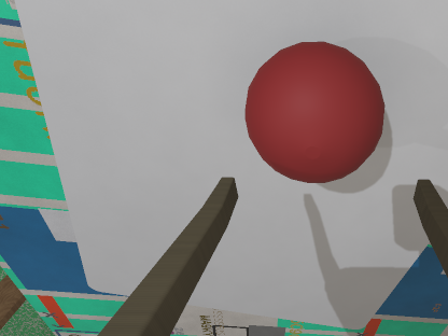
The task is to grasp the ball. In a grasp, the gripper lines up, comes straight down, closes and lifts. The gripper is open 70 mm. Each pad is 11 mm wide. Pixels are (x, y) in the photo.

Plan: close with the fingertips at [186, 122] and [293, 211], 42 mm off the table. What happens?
The fingers miss it, and close on air.
